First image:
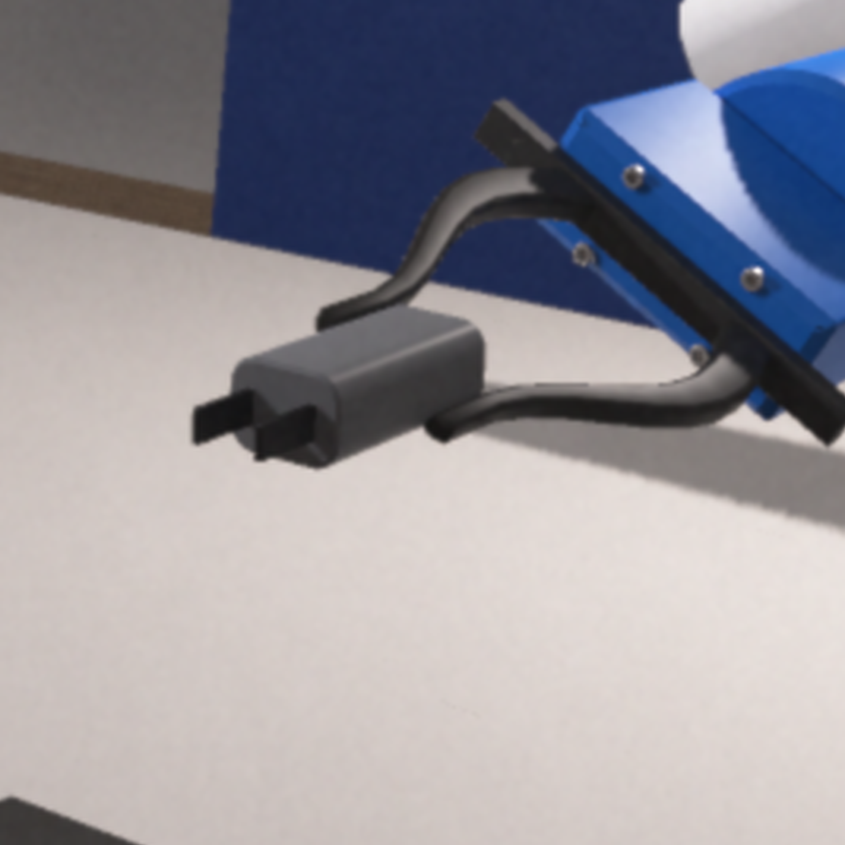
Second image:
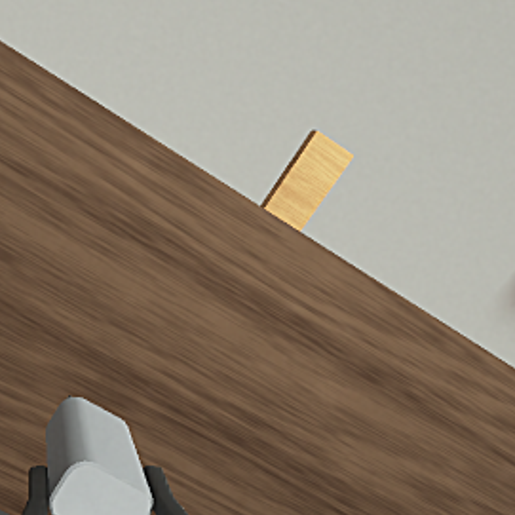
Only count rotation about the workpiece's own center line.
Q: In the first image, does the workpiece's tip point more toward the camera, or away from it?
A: toward
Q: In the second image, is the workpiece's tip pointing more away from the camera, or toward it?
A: away
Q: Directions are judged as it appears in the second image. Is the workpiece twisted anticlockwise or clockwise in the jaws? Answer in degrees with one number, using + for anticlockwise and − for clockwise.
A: -29
